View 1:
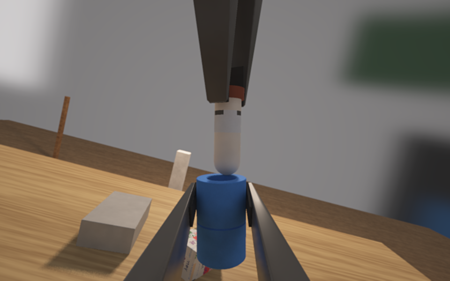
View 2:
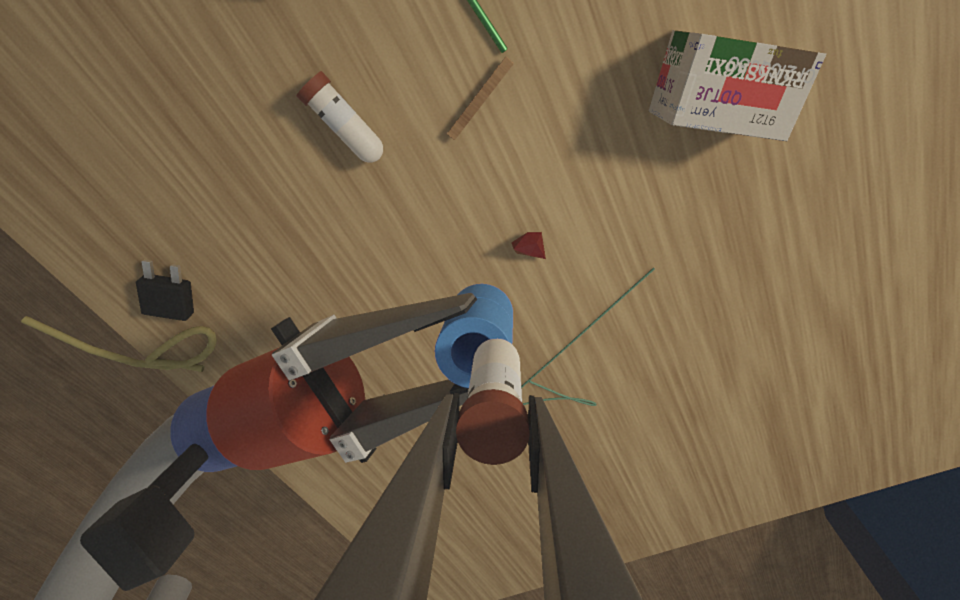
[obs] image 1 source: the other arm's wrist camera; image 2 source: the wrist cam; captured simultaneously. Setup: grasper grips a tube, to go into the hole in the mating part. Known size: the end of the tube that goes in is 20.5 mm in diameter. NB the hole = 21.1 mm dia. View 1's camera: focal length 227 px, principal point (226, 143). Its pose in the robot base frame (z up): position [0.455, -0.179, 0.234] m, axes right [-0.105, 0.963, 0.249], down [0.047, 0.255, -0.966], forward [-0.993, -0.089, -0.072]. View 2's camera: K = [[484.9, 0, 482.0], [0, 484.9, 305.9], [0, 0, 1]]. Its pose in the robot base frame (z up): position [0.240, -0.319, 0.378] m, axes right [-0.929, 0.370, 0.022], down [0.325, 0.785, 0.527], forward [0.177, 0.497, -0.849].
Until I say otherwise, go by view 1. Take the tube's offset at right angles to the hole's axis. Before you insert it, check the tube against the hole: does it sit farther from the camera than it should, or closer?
Farther
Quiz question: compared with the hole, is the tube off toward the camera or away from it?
Away from it
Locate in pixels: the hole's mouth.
(221, 177)
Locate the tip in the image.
(226, 174)
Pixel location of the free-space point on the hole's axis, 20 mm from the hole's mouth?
(221, 150)
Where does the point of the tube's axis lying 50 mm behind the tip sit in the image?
(227, 110)
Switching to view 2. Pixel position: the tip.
(497, 352)
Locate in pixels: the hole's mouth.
(472, 354)
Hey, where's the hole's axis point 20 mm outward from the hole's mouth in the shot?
(468, 373)
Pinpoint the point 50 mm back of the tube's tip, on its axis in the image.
(494, 408)
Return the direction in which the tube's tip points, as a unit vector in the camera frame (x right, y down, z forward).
[0.05, -0.32, 0.94]
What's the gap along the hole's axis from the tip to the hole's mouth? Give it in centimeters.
0.0 cm
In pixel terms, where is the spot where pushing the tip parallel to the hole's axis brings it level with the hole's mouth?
(497, 352)
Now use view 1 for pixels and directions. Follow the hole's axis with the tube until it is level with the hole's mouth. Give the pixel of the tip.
(226, 174)
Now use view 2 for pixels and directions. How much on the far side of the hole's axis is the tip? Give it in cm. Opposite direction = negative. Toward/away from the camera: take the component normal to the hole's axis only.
-0.3
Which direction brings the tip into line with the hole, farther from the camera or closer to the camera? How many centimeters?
Farther, 0.3 cm
